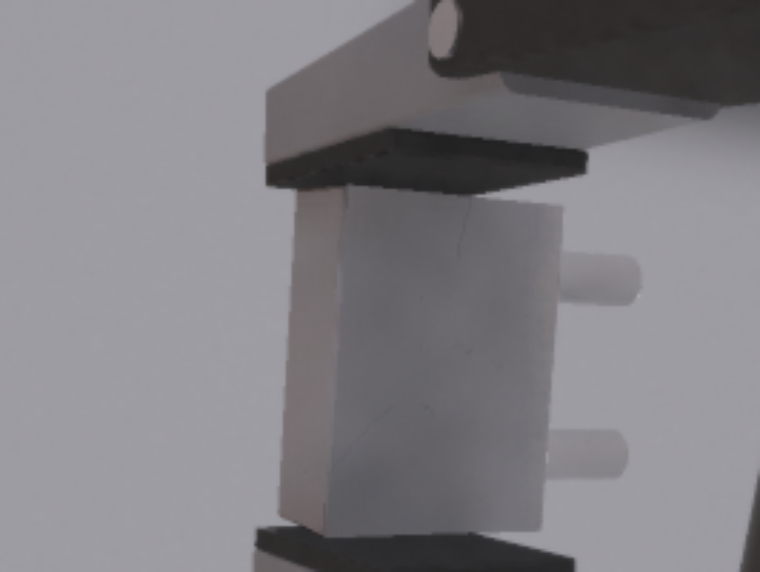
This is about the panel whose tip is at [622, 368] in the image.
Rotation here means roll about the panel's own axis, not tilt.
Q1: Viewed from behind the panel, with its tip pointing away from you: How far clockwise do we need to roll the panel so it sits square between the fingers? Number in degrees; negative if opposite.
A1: -4.0
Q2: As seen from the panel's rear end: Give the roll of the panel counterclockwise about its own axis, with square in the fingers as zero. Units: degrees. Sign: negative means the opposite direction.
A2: -4.0
